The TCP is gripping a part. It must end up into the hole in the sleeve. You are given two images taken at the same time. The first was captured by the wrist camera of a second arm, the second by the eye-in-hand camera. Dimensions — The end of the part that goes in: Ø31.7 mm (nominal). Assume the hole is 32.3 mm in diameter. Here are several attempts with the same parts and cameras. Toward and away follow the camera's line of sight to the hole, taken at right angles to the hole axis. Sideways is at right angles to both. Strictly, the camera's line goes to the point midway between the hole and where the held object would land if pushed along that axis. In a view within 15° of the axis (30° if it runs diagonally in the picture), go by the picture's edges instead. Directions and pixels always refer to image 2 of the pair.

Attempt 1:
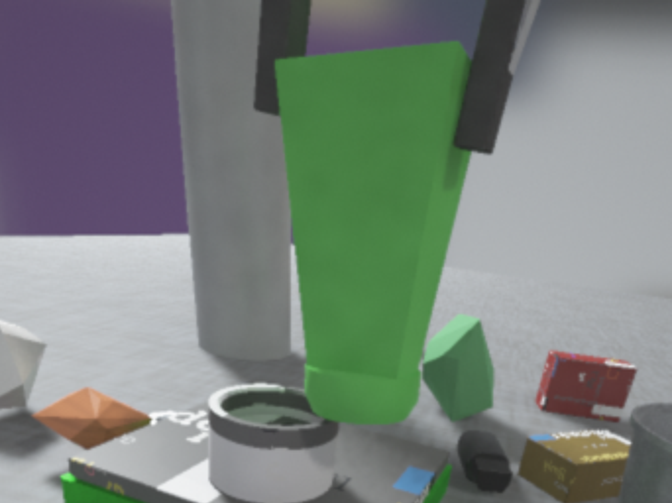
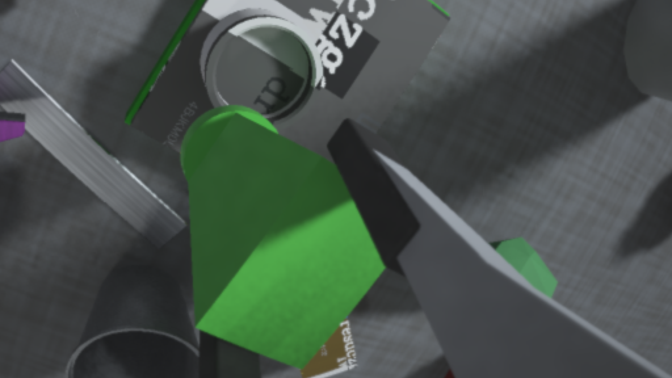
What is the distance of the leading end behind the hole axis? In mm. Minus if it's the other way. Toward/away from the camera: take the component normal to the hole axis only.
14.5

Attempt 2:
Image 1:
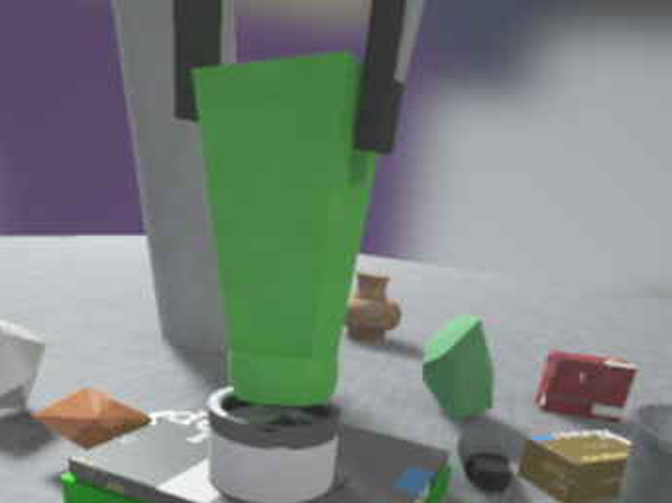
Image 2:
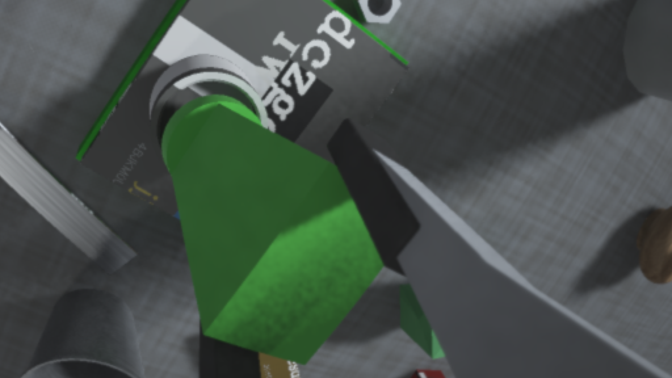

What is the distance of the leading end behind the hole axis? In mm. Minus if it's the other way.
1.4

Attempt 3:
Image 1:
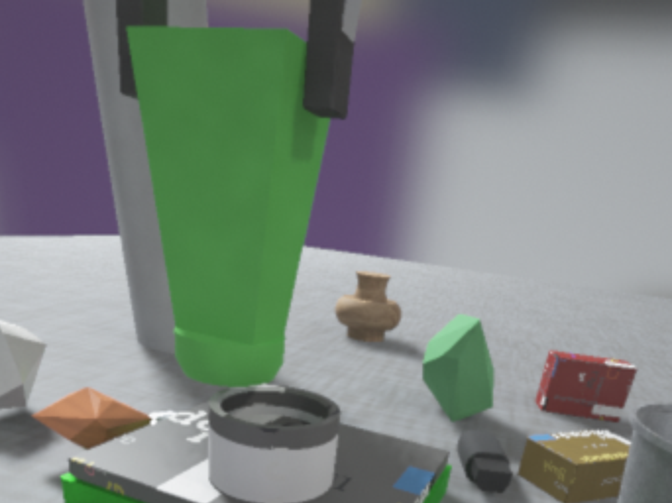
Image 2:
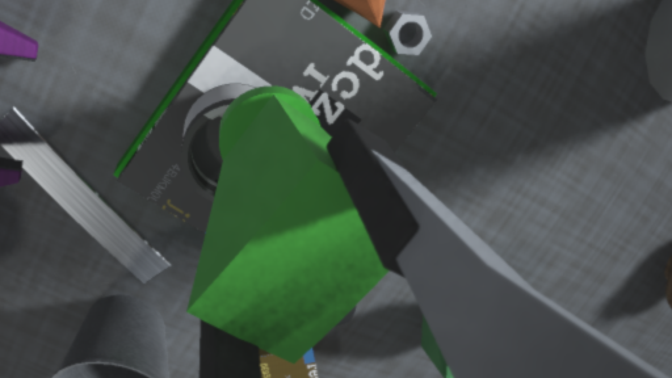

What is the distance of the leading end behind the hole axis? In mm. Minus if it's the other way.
-11.3

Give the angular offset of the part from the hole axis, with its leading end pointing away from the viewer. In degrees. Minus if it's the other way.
0

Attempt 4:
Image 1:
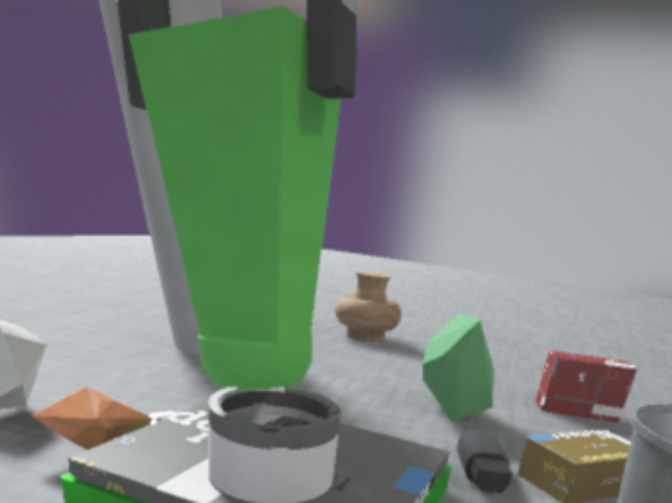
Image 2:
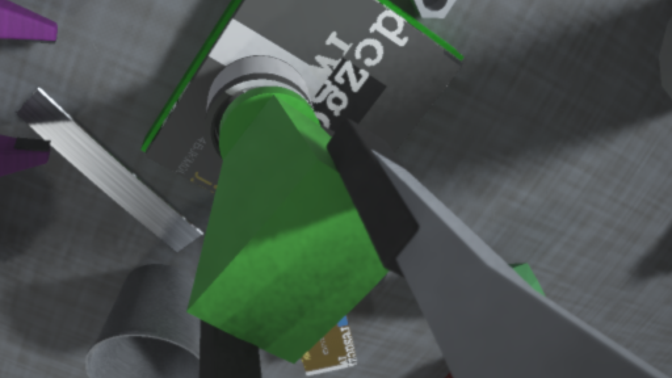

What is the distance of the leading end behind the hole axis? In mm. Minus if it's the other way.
-5.2

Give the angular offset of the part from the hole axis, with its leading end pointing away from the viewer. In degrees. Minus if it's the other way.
5

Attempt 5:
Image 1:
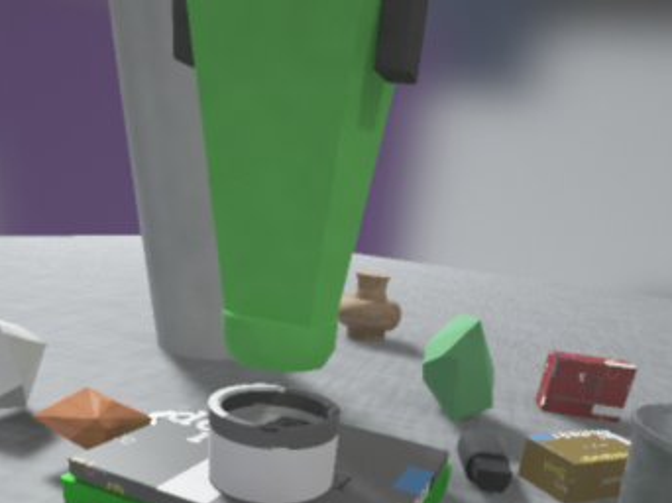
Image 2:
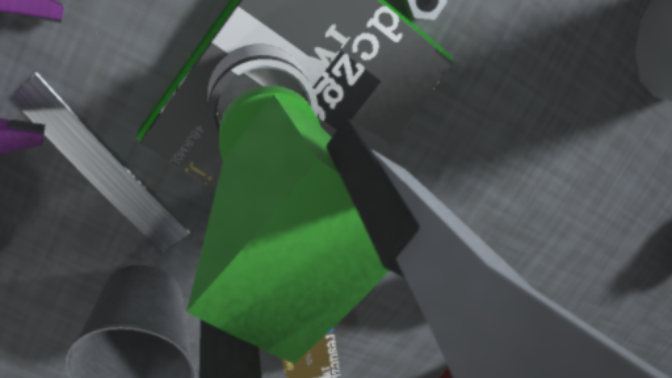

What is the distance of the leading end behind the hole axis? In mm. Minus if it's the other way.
0.0

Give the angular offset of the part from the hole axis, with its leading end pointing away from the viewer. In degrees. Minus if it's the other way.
0
